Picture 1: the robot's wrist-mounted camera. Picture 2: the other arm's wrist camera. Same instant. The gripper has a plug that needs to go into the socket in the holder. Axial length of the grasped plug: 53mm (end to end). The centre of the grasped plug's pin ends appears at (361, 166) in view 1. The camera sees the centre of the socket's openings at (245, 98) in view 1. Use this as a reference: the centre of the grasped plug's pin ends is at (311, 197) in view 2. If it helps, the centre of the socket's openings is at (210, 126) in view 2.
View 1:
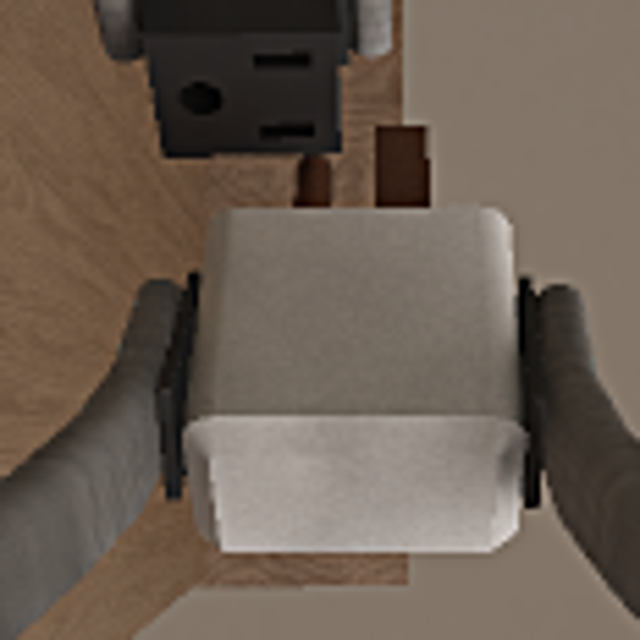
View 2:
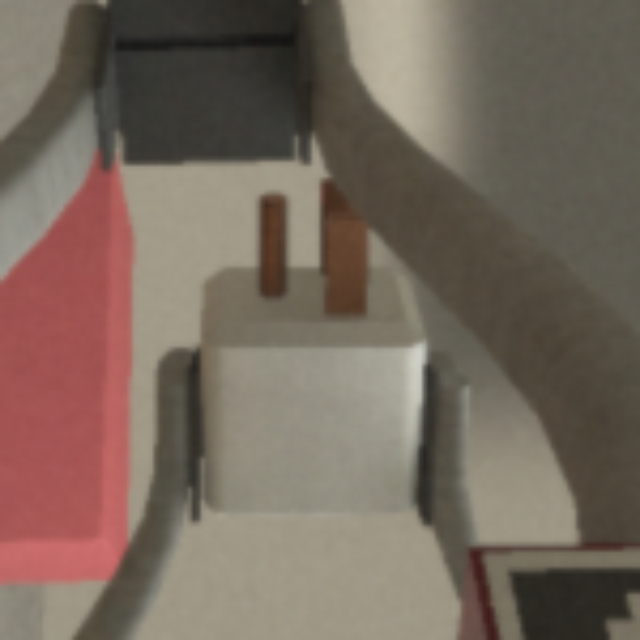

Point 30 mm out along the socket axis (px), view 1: (238, 273)
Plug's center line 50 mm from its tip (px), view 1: (355, 481)
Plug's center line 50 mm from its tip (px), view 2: (306, 465)
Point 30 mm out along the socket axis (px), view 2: (218, 289)
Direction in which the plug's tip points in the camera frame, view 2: [-0.01, -0.95, -0.32]
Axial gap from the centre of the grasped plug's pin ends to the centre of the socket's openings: 13 mm
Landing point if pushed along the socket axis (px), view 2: (310, 123)
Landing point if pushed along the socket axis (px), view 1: (359, 94)
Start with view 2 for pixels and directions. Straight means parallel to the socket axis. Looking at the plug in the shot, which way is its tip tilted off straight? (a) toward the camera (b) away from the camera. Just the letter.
b
